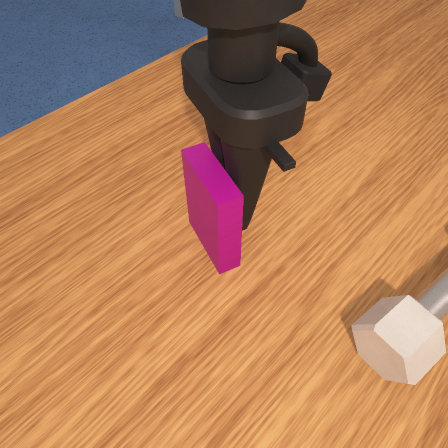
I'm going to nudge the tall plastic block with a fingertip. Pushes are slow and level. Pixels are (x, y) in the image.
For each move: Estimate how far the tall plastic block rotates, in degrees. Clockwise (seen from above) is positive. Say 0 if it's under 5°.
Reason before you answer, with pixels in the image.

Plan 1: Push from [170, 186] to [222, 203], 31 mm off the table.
Center of mass: [212, 210]
Looking along the push, its line passes 23 mm left of the center of mass.
Pushing on the left turns it clockwise.
Answer: 39
